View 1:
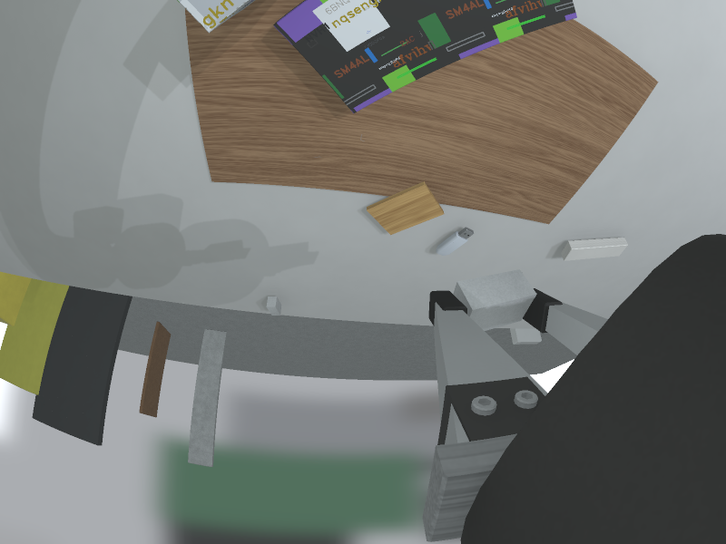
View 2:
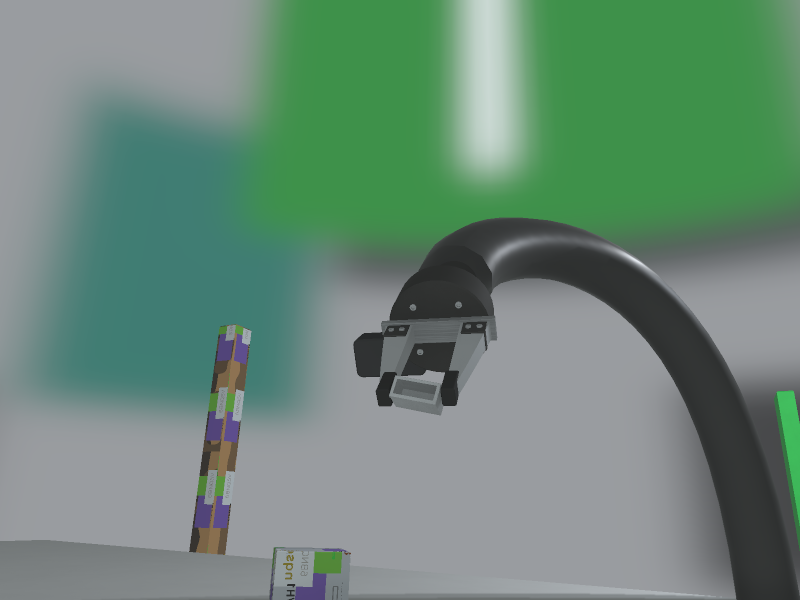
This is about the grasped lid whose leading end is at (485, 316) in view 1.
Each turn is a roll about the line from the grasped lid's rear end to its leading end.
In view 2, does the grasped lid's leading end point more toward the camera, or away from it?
Toward
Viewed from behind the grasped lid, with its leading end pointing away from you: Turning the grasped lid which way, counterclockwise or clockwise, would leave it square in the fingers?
Clockwise
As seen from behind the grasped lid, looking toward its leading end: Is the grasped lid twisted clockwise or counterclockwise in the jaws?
Counterclockwise
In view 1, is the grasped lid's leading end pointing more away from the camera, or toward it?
Away
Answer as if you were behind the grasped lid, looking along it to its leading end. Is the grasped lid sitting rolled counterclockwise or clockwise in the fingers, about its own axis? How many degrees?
Counterclockwise, 12°
